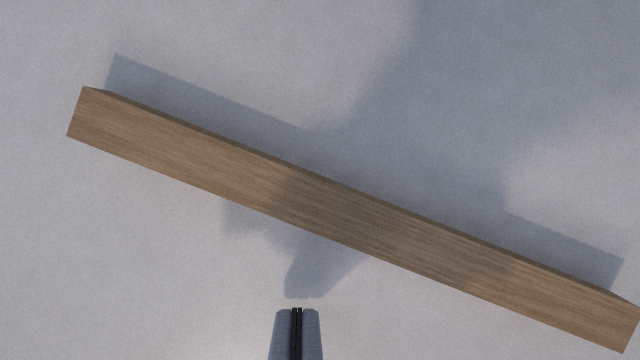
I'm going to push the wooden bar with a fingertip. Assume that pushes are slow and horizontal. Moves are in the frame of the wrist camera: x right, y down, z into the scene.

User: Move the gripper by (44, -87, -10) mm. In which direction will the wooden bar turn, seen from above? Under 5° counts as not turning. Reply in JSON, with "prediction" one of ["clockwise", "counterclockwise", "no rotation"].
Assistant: {"prediction": "clockwise"}

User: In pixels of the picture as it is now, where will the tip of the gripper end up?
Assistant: (423, 73)

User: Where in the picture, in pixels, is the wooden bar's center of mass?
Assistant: (361, 220)

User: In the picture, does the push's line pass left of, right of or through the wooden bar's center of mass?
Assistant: Left of it

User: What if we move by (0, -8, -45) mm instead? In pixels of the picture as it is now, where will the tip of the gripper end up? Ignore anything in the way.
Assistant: (288, 339)

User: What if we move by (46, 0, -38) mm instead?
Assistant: (454, 358)
